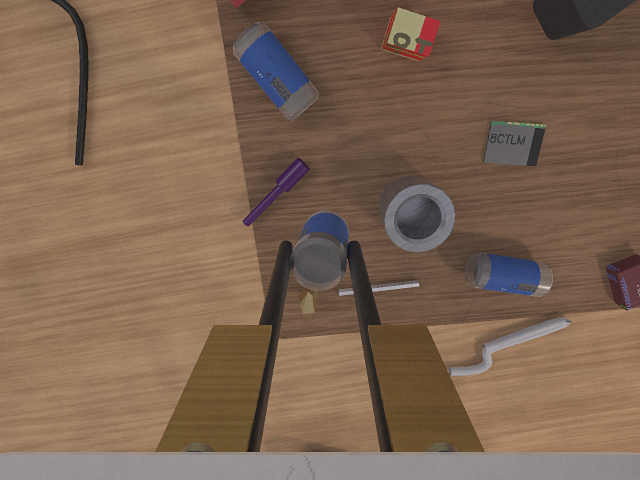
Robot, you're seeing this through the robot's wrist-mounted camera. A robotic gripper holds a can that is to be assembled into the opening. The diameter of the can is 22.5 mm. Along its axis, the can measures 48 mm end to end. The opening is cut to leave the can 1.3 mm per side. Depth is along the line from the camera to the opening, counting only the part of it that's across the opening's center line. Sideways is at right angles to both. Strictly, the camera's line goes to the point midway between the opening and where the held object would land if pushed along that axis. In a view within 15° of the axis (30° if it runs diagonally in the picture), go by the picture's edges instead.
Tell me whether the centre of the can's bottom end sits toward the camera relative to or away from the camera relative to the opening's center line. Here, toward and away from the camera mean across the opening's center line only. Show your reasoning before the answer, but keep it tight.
Leading end at (326, 230), opening at (420, 219)
Gap along the axis ≈ 22.7 mm
Pushed straight in, it lands at (325, 218)
Its miss has a component of 41.6 px toward the camera
Scale that way ≈ 1.71 px/mm
Offset = 41.6 / 1.71 = 24.3 mm
Final answer: toward
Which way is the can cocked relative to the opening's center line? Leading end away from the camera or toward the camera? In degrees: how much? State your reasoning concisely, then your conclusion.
Leading end at (326, 230)
30 mm back along its center line: (321, 251)
If it were straight, that would be at (327, 251)
The difference has a component of 2.9 px toward the camera
At about 2.22 px/mm, that's 2.9 / 2.22 = 1.3 mm
Its back end leans asin(1.3 / 30) = 2° that way, so its leading end points away from the camera
Final answer: away, 2 degrees
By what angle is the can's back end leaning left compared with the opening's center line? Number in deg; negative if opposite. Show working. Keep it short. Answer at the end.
Leading end at (326, 230)
30 mm back along its center line: (321, 251)
If it were straight, that would be at (327, 251)
The difference has a component of 5.6 px left
At about 2.31 px/mm, that's 5.6 / 2.31 = 2.4 mm
Its back end leans asin(2.4 / 30) = 5° that way, so its leading end points right
Final answer: 5
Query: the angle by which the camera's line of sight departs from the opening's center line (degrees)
21 degrees
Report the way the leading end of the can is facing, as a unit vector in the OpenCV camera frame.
[0.09, -0.31, 0.95]
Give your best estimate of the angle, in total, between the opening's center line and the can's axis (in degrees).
5 degrees
